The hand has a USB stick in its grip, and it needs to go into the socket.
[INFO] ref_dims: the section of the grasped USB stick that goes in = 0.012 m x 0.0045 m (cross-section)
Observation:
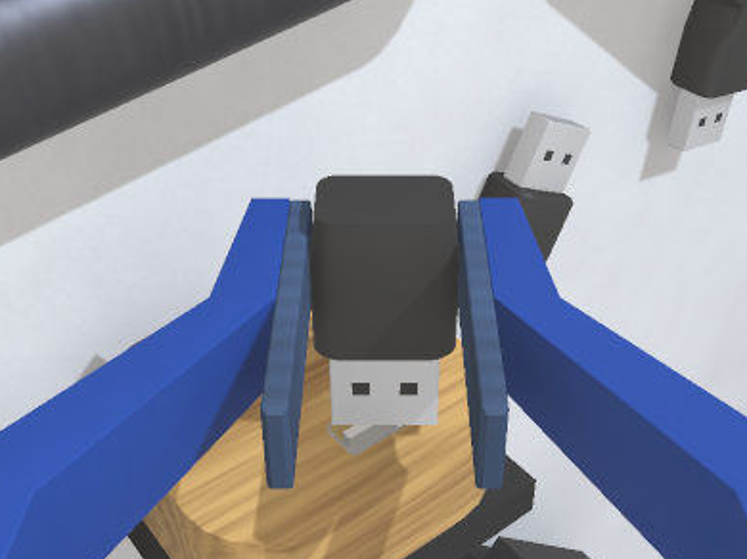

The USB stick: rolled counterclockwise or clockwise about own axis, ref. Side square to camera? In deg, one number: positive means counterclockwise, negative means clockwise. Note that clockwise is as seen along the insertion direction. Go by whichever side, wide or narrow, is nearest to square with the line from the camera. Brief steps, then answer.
Across its tip, its midline runs from [332, 412] to [436, 412]
Square to the camera, that would run from [332, 412] to [436, 412]
So it's rolled about 0°
=> 0

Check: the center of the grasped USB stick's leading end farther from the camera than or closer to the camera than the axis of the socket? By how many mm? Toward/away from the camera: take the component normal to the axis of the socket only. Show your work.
Tip at [384, 412], socket at [383, 416]
Gap along the axis ≈ 2.5 mm
Pushed straight in, it lands at [384, 427]
Its miss has a component of 11.5 px closer to the camera
Scale that way ≈ 6.26 px/mm
Offset = 11.5 / 6.26 = 1.8 mm
=> 1.8 mm closer

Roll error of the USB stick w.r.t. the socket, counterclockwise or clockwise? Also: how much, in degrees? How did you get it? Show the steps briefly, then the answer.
Across its tip, its midline runs from [332, 412] to [436, 412]
Matched to the socket, that would run from [342, 435] to [424, 390]
So it's rolled about 38° clockwise
=> 38° clockwise
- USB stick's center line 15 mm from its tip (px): [384, 310]
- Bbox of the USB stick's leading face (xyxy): [331, 398, 437, 426]
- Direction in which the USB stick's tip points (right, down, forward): [0.00, 0.84, 0.55]
